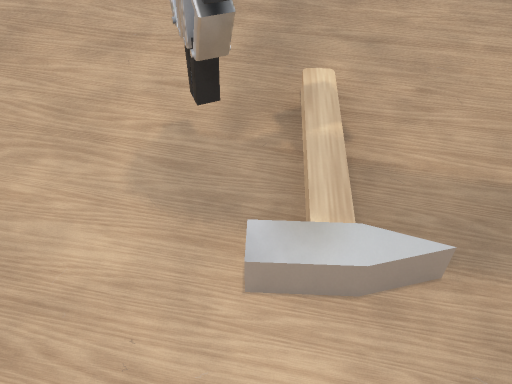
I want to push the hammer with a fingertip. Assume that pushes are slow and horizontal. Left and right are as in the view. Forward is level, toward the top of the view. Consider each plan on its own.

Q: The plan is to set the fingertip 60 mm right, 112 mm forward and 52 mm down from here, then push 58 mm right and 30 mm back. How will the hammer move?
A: It slides, and turns clockwise by about 15° (seen from above).

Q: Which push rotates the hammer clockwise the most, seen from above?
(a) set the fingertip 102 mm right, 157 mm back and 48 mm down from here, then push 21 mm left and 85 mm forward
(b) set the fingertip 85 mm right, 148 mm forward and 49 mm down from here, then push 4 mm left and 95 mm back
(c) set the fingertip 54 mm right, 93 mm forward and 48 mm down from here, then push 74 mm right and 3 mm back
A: (c)

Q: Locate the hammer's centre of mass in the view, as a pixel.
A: (326, 246)
